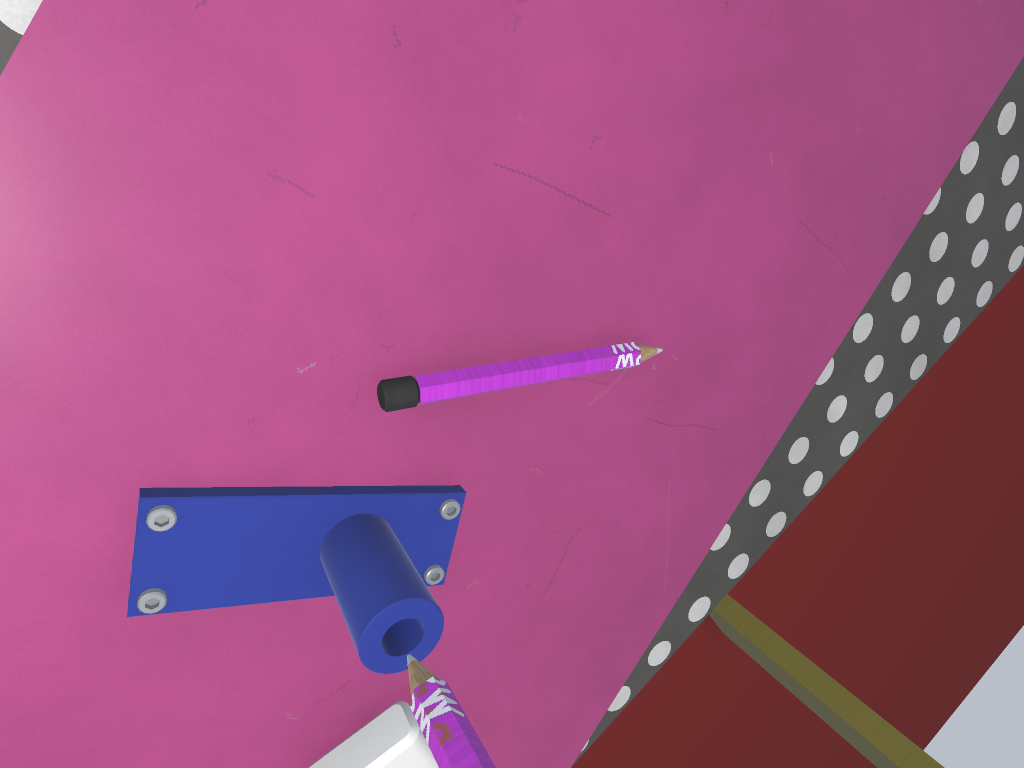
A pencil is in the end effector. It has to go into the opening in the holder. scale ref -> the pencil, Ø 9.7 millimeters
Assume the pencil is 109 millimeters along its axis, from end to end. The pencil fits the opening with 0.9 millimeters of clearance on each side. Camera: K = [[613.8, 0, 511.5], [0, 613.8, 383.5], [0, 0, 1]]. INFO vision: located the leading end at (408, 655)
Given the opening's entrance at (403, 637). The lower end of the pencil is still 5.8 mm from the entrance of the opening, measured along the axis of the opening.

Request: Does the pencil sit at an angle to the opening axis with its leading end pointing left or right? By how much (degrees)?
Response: Left, 1 degree
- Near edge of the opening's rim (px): (395, 622)
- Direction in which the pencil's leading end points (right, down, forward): [-0.48, -0.29, 0.83]

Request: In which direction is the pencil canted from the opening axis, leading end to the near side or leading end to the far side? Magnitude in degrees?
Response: Far side, 2 degrees

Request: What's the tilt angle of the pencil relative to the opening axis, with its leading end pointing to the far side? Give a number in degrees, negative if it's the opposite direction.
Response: 2
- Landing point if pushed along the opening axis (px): (401, 640)
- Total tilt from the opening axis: 2 degrees
